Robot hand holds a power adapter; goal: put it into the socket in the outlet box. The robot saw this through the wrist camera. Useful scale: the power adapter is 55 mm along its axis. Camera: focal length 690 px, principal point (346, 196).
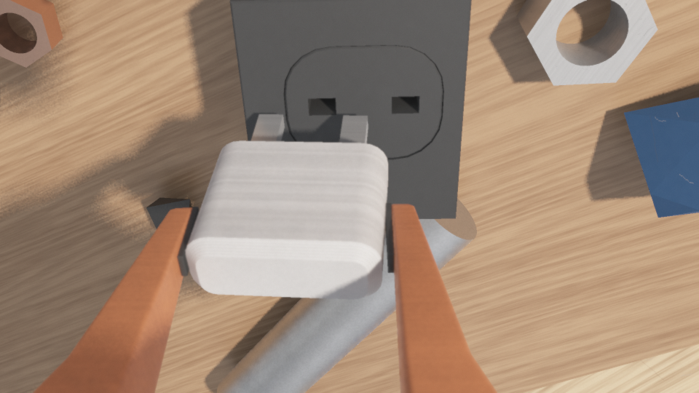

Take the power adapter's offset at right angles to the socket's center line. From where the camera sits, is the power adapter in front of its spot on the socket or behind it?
behind
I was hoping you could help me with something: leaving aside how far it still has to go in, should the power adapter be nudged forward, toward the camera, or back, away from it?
forward
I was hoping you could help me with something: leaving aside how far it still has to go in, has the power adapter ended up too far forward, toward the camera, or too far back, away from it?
back
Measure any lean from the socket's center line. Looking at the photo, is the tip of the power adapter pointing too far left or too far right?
It's pointing too far right.
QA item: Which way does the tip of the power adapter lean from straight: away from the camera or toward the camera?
The tip leans 7° toward the camera.
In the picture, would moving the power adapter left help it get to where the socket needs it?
No
